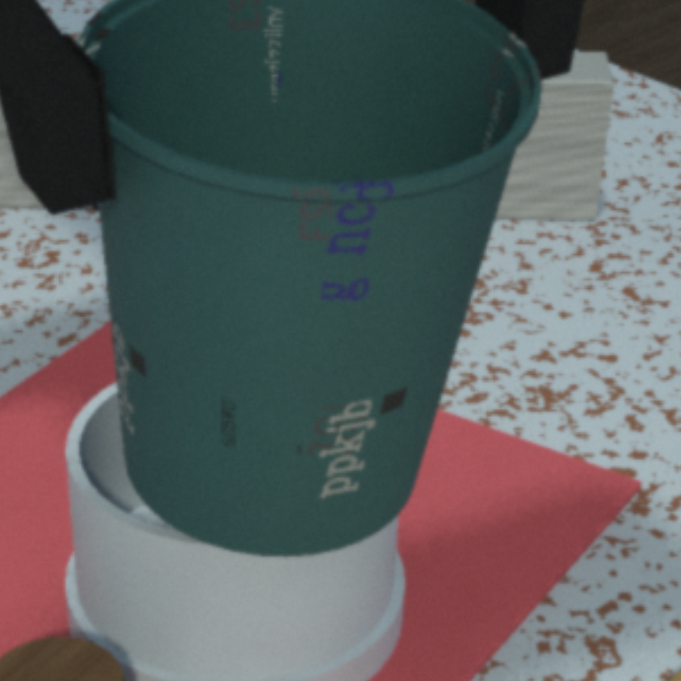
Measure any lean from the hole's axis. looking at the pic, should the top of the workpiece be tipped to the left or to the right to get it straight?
left
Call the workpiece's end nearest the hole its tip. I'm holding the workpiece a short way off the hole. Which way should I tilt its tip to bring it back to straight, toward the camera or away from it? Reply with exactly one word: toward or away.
toward
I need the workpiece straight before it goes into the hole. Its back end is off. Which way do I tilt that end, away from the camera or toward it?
Away from the camera.
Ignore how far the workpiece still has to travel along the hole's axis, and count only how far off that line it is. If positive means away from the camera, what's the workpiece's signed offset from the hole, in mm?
-11.4 mm
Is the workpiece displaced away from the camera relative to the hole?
No
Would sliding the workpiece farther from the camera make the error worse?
No
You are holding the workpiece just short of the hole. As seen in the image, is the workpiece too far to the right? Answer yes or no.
Yes
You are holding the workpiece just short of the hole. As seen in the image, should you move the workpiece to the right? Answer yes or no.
No
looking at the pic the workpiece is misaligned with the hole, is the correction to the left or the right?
to the left
